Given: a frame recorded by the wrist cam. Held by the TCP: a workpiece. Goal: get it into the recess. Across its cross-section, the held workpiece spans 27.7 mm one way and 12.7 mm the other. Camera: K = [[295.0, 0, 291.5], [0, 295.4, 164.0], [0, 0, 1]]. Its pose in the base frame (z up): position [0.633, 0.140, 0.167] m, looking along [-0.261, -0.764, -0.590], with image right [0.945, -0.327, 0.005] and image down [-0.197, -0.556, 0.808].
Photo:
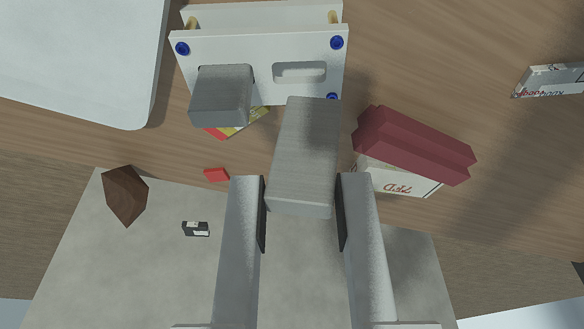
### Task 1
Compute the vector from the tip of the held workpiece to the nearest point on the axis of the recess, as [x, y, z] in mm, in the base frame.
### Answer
[-5.6, 6.8, 0.0]

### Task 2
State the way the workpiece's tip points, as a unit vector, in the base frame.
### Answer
[0.16, -0.04, -0.99]

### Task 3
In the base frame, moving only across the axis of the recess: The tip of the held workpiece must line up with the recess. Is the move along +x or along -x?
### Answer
-x

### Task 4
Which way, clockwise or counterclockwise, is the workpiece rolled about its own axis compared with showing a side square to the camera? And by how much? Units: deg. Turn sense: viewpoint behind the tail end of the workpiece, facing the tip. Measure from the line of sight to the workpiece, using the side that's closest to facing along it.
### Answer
counterclockwise, 6 deg

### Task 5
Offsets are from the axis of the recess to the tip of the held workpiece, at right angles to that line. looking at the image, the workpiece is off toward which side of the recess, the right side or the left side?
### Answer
the right side

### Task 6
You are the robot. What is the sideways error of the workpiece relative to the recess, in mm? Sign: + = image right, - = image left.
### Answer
+7.1 mm

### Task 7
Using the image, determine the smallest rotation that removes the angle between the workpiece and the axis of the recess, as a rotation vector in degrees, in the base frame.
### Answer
[2, 9, 0]

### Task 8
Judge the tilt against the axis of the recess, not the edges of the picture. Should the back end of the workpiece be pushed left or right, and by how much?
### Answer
Right, 10°

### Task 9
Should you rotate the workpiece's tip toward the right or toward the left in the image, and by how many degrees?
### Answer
Toward the left, 10°

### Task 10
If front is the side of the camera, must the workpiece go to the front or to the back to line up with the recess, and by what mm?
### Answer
To the front, 5.2 mm.

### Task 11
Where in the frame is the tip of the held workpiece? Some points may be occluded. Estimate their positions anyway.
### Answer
(314, 105)

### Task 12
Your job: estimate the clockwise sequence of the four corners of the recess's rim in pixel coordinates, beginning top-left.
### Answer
(271, 62), (327, 60), (325, 82), (273, 84)

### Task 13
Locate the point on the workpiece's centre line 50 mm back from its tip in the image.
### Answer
(300, 189)

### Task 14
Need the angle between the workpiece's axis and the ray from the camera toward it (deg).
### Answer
43 deg

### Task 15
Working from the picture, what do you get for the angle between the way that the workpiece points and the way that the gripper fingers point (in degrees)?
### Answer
10 deg

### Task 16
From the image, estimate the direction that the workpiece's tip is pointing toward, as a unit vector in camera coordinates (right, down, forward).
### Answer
[0.16, -0.81, 0.57]

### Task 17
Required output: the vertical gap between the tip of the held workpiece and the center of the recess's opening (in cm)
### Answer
2.09 cm

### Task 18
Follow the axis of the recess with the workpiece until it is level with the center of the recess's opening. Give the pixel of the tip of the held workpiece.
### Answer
(312, 79)

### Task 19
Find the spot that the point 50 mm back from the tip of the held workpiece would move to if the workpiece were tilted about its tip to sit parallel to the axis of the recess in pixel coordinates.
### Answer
(320, 189)
